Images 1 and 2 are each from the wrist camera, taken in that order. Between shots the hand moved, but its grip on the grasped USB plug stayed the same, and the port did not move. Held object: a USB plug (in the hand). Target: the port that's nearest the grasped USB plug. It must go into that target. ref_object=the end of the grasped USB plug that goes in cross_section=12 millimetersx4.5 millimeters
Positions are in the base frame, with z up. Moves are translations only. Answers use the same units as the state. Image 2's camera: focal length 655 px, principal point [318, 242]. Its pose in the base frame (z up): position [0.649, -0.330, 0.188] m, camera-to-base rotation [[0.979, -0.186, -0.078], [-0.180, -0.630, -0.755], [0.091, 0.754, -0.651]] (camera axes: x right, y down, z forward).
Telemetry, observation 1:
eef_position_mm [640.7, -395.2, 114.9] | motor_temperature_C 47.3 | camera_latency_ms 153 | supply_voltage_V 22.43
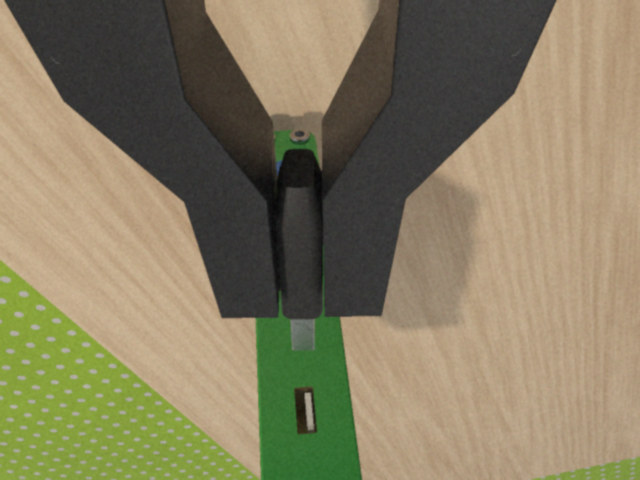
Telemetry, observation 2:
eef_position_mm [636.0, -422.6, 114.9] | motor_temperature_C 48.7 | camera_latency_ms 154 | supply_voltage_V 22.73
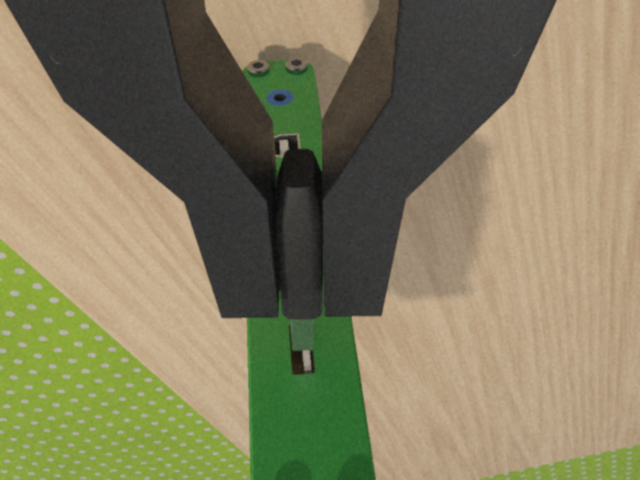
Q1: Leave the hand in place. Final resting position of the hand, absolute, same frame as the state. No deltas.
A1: [636.0, -422.6, 114.9]
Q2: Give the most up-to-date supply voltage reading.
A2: 22.73 V
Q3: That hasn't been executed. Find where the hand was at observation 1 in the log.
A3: [640.7, -395.2, 114.9]
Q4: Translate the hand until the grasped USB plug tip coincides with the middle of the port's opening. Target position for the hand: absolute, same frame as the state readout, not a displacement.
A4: [634.6, -426.5, 117.5]
